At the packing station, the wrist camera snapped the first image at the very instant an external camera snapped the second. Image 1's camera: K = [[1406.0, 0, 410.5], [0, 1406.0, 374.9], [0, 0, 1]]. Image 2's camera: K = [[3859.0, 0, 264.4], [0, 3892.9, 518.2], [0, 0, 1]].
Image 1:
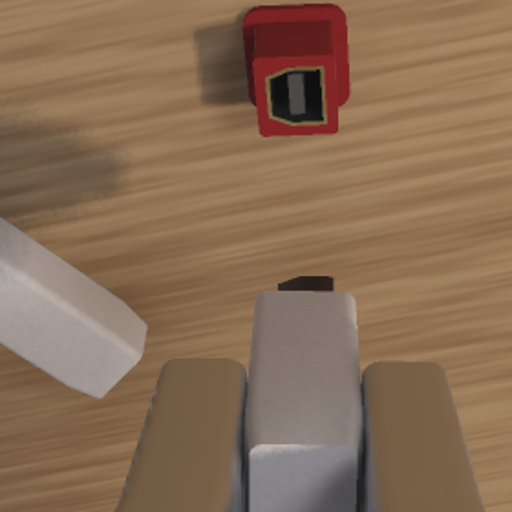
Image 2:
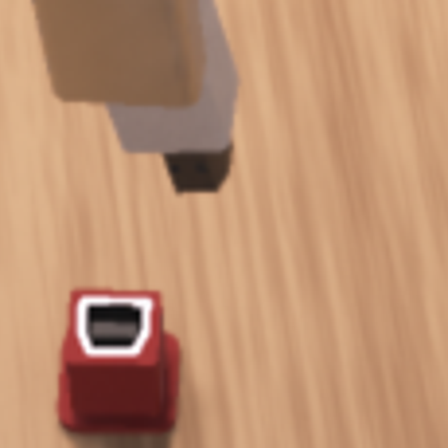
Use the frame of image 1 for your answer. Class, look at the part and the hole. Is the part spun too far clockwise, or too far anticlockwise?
clockwise
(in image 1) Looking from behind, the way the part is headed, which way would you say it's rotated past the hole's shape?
Clockwise.
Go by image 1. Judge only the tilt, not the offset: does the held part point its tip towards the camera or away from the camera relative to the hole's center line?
Away
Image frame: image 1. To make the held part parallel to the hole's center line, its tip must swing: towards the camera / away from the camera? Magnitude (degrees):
10° towards
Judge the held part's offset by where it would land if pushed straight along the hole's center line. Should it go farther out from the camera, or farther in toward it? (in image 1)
Farther in toward the camera, 13.1 mm.
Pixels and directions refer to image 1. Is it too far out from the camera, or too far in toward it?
Too far out from the camera, 13.1 mm.
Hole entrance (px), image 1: (296, 96)
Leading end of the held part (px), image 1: (305, 303)
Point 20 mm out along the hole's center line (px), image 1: (294, 160)
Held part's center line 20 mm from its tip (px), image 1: (304, 369)
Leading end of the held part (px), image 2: (200, 171)
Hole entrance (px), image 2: (113, 326)
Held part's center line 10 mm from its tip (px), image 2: (184, 124)
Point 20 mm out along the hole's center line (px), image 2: (105, 243)
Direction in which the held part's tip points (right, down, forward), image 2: [0.19, 0.51, 0.84]
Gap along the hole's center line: 35.7 mm
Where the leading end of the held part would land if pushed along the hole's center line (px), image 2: (209, 324)
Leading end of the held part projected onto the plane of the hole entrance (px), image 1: (306, 175)
